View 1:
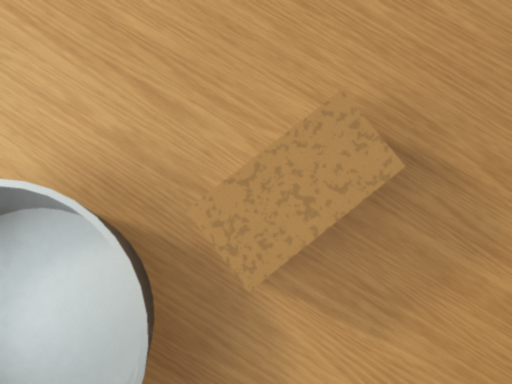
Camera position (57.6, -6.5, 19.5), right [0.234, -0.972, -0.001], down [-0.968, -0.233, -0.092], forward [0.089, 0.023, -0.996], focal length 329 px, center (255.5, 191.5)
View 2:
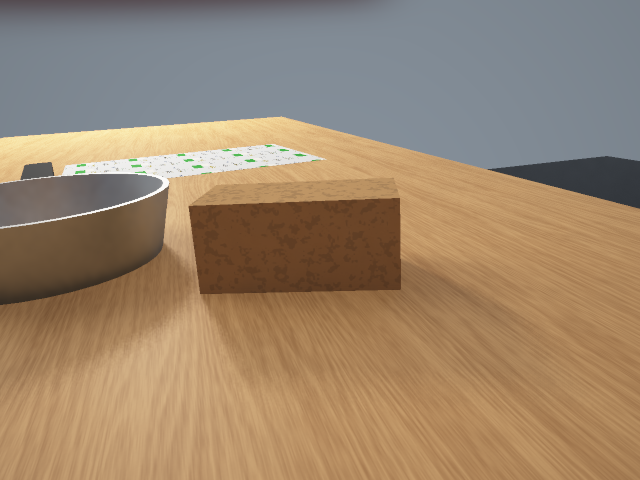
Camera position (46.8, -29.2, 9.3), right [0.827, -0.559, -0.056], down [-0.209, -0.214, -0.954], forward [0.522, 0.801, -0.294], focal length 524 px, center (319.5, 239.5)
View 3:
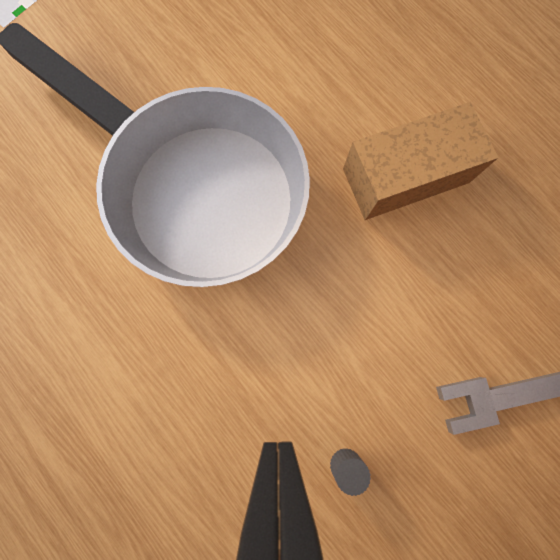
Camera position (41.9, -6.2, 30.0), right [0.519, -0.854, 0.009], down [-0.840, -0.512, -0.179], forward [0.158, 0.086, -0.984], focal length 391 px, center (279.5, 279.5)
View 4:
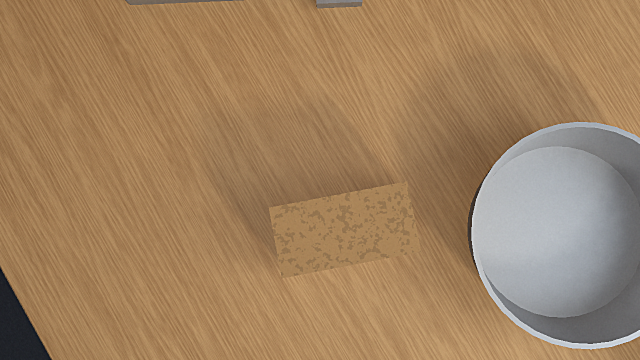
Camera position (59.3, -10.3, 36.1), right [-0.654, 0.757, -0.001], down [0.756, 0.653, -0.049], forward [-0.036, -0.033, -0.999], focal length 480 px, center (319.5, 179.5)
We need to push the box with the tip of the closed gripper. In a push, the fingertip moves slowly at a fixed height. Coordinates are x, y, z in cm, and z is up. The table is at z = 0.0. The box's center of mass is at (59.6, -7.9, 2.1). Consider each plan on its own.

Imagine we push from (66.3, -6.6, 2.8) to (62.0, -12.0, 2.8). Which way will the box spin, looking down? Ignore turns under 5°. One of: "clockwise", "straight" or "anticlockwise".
clockwise

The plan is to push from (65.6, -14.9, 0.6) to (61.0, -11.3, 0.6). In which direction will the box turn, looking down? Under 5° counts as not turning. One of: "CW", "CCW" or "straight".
CW

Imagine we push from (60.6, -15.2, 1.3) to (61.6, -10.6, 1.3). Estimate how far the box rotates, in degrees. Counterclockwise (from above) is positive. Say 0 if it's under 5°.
17

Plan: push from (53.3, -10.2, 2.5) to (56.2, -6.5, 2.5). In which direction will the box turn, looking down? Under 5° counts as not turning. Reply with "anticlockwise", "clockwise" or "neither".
clockwise

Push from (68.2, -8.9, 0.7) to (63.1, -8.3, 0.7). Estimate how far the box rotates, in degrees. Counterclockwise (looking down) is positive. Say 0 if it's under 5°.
-22
